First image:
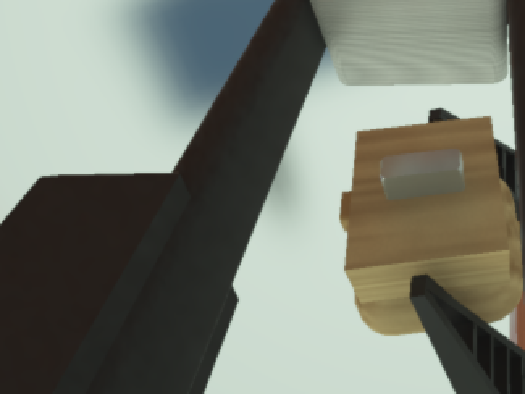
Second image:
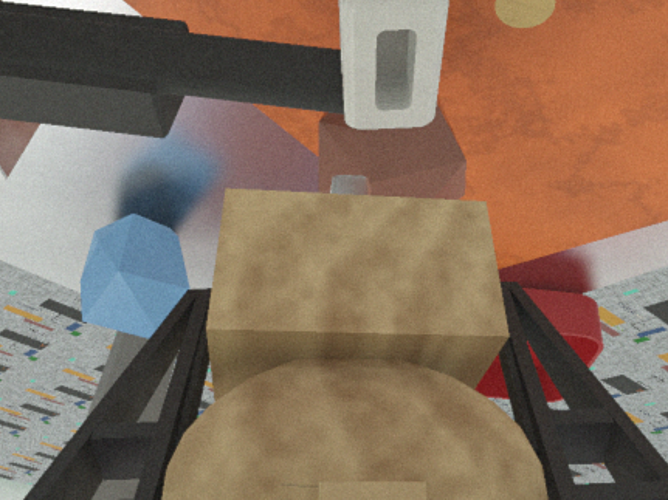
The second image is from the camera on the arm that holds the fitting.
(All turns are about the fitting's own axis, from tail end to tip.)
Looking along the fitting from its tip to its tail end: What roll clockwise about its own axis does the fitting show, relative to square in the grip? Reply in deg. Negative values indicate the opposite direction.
-7
